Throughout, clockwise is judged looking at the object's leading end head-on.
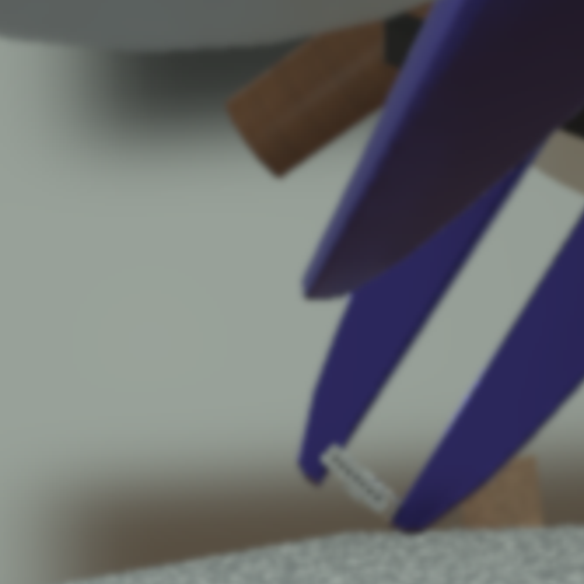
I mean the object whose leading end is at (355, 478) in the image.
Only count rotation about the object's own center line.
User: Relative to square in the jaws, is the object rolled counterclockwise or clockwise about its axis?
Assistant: Clockwise
